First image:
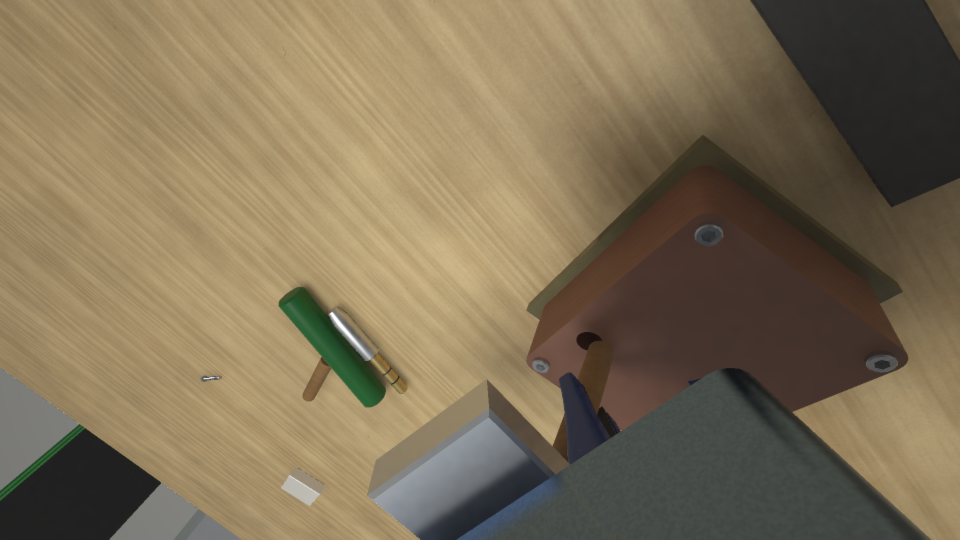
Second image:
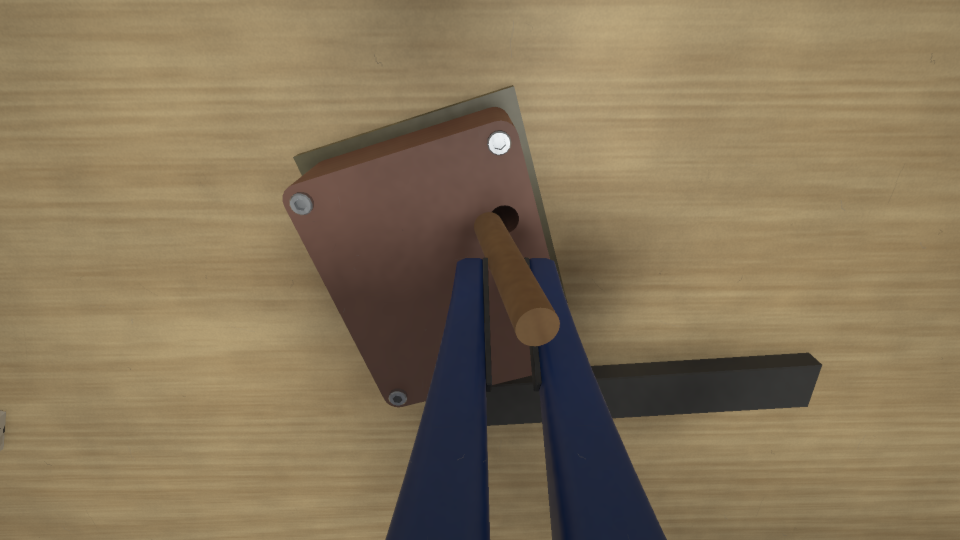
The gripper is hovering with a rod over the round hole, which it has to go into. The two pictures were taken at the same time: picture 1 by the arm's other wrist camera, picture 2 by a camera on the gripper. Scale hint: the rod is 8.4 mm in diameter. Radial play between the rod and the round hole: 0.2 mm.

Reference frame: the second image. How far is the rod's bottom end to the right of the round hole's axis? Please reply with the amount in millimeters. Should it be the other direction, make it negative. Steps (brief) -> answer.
Tip at [488, 225], round hole at [504, 219]
Gap along the axis ≈ 0.7 mm
Pushed straight in, it lands at [488, 225]
Its miss has a component of 16.6 px left
Scale that way ≈ 3.44 px/mm
Offset = 16.6 / 3.44 = 4.8 mm
So: -4.8
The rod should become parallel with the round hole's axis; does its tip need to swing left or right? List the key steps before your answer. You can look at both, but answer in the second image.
Tip at [488, 225]
50 mm back along its center line: [533, 318]
If it were straight, that would be at [498, 322]
The difference has a component of 34.9 px right
At about 5.27 px/mm, that's 34.9 / 5.27 = 6.6 mm
Its back end leans asin(6.6 / 50) = 8° that way, so its tip points left
So: right
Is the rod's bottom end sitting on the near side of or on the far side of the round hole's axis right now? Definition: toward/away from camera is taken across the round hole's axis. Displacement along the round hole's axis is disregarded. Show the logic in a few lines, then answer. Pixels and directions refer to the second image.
The second image: tip at [488, 225], round hole at [504, 219]
The first image: tip at [601, 351], round hole at [589, 341]
Let g be the gap along the axis, d the offset away from the second image's camera, and s the offset to the right in the second image
s ≈ -4.8 mm
In the second image it looks 0.8 mm out along the axis: 0.36 g + 0.93 d + 0.05 s = 0.8
In the first image it looks 2.1 mm out along the axis: 0.71 g - 0.55 d - 0.43 s = 2.1
Solving: g = 0.7 mm, d = 0.8 mm
So: far side
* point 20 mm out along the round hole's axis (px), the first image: [580, 388]
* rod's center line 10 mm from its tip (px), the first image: [594, 371]
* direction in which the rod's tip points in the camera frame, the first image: [0.42, -0.47, 0.77]
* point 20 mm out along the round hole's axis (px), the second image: [509, 247]
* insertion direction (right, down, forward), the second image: [-0.02, -0.44, 0.90]
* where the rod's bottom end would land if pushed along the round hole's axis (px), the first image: [601, 349]
